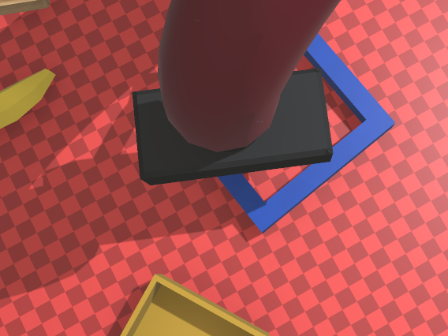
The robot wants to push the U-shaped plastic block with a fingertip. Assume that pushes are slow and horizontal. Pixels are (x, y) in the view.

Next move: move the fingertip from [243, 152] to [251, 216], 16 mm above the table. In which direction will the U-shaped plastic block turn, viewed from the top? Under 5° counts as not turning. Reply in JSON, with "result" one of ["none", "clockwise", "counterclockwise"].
{"result": "counterclockwise"}
